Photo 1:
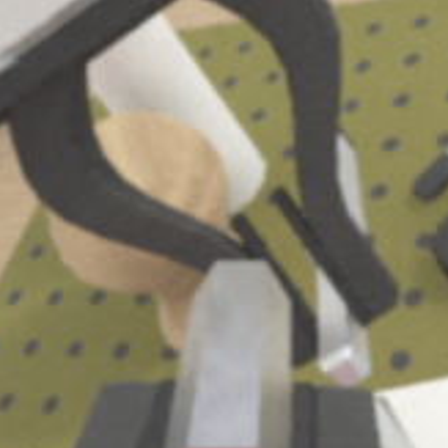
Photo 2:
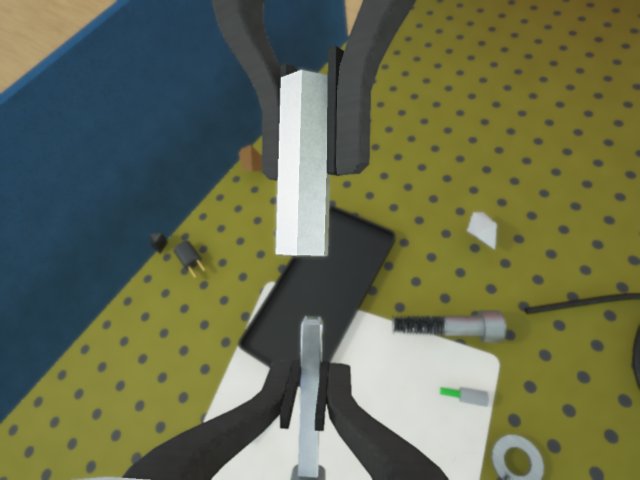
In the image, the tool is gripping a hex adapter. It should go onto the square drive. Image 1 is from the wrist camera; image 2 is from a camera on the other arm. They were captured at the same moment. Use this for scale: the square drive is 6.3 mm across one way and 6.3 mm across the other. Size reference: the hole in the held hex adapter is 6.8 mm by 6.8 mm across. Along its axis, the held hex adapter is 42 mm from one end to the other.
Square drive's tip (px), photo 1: (344, 372)
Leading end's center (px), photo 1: (241, 299)
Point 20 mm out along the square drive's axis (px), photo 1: (348, 442)
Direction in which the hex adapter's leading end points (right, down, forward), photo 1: [0.00, -0.21, 0.98]
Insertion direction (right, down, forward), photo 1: [0.03, -0.17, 0.98]
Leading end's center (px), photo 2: (302, 255)
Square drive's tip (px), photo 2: (312, 317)
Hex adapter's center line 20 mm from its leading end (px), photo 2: (304, 173)
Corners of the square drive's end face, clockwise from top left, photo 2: (305, 315), (320, 316), (319, 320), (303, 319)
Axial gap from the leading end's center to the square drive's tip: 22 mm
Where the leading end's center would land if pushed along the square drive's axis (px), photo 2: (300, 346)
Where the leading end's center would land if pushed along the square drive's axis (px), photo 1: (251, 239)

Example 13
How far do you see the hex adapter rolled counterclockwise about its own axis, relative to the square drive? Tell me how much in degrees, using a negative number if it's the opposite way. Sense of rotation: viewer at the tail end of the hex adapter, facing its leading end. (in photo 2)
-35.7

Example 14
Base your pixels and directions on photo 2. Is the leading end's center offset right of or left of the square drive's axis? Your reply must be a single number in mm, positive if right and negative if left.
-3

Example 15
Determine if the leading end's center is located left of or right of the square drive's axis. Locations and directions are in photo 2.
Left

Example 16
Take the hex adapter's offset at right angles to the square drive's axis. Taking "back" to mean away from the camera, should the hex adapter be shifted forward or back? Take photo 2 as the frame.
back

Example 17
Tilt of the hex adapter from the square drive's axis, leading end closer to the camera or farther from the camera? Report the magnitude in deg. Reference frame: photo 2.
2.7 deg closer

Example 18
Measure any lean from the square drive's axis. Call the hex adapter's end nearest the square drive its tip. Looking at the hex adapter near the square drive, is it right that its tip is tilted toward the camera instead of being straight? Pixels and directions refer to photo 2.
Yes
